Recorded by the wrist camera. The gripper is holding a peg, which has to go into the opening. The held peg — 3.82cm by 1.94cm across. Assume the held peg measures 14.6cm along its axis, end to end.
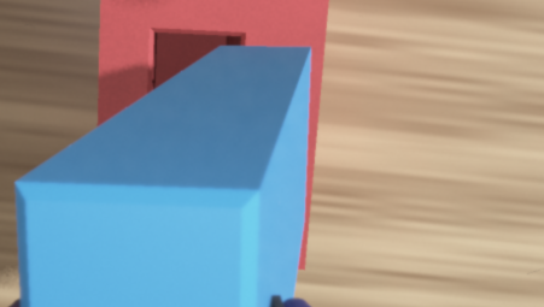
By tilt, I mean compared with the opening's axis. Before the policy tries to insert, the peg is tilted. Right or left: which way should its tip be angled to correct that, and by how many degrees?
Left, 9.1 degrees
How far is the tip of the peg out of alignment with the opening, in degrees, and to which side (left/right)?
9.1 degrees, right
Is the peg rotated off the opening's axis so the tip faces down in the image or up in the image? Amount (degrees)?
0.3° down
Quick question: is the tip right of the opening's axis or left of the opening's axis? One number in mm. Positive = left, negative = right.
-15.4
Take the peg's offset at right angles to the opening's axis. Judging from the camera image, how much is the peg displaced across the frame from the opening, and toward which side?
15.4 mm toward the right
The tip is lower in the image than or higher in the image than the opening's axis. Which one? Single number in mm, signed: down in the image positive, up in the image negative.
1.2
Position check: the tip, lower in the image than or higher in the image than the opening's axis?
lower
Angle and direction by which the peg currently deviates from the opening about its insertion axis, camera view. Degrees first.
2.7° counterclockwise
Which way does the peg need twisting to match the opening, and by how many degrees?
Clockwise, 2.7°
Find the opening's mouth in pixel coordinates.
[193, 119]
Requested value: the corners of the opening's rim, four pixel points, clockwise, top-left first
[153, 32], [241, 36], [230, 202], [147, 198]
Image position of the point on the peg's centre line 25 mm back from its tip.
[254, 153]
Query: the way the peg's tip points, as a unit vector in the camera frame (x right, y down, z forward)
[0.16, -0.28, 0.95]
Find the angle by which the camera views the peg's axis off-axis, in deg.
9.9
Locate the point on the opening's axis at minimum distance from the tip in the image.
[194, 128]
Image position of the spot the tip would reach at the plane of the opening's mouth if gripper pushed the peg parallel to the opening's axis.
[259, 124]
